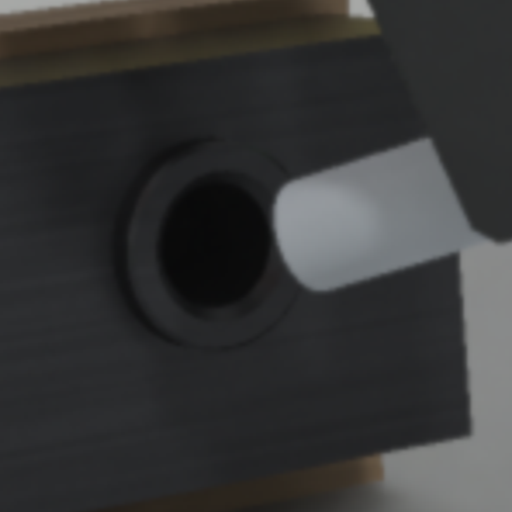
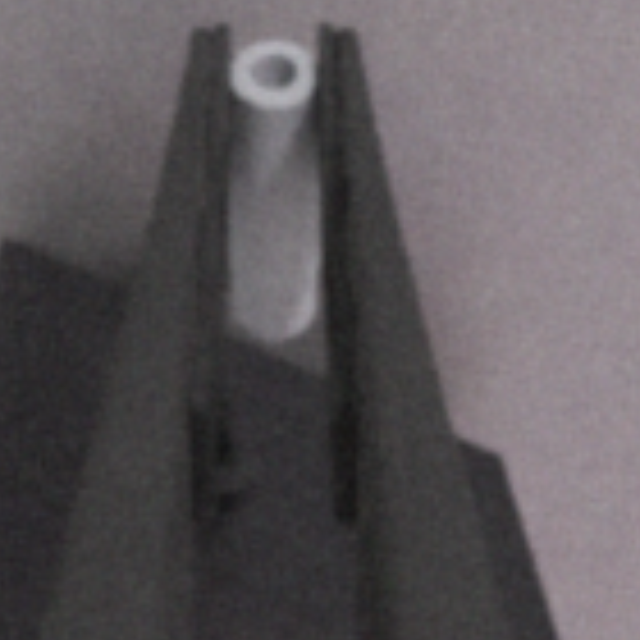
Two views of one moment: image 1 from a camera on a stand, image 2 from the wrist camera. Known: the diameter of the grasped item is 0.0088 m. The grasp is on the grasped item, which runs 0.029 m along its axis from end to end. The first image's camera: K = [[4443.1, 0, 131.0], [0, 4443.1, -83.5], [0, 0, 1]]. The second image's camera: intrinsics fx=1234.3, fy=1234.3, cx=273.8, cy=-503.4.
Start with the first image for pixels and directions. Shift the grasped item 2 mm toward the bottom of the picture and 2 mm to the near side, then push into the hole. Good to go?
Not yet. That move goes the wrong way. Tilt the grasped item's back end 23 degrees toward the bottom of the picture and 22 degrees to the near side, pivoting on its tip. Move the grasped item 2 mm toward the bottom of the picture and 2 mm to the far side. Then push it straight in.
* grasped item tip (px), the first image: (309, 235)
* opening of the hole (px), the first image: (222, 246)
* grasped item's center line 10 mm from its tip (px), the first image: (414, 203)
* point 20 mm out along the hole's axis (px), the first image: (353, 272)
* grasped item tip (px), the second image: (274, 300)
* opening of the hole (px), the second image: (193, 416)
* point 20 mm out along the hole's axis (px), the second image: (276, 247)
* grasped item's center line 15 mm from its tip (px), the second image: (274, 187)
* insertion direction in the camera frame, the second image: [-0.44, 0.90, -0.01]
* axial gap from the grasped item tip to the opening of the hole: 16 mm
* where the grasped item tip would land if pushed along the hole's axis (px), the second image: (205, 441)
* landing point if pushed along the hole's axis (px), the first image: (204, 215)

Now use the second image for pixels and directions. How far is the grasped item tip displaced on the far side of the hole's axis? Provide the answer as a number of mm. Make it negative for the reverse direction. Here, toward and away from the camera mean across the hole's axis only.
-2

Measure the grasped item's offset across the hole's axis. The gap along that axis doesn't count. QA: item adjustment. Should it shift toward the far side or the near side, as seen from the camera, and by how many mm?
Far side, 2 mm
